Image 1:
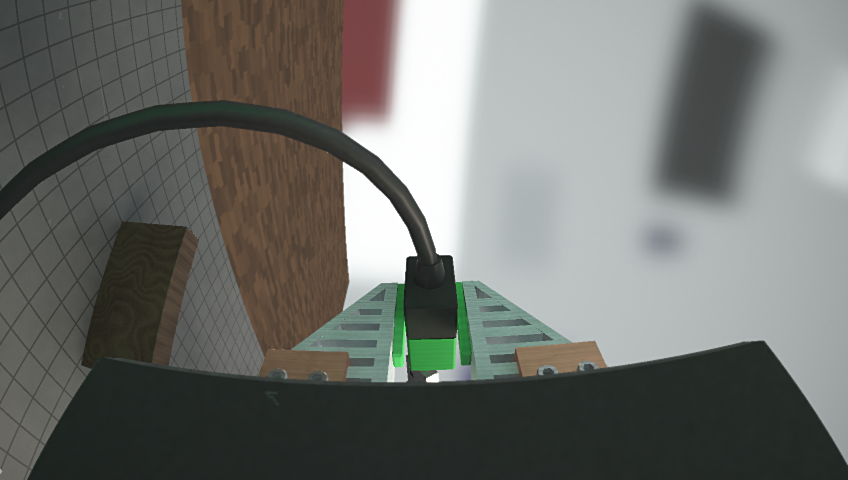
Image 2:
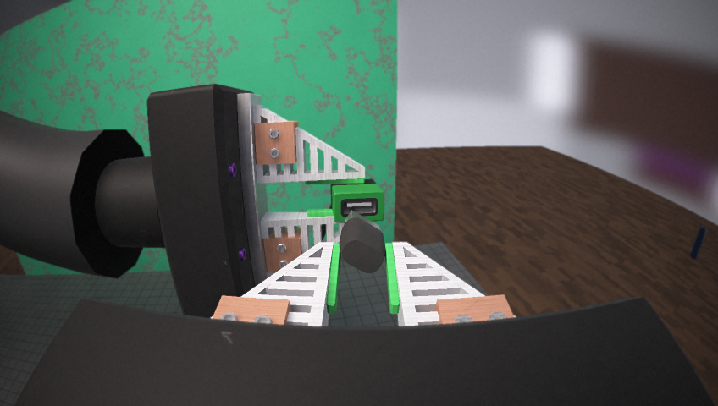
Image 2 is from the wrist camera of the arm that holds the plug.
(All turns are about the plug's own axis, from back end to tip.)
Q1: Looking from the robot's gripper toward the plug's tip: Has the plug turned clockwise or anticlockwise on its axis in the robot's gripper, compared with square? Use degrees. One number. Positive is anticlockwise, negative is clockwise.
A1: -31
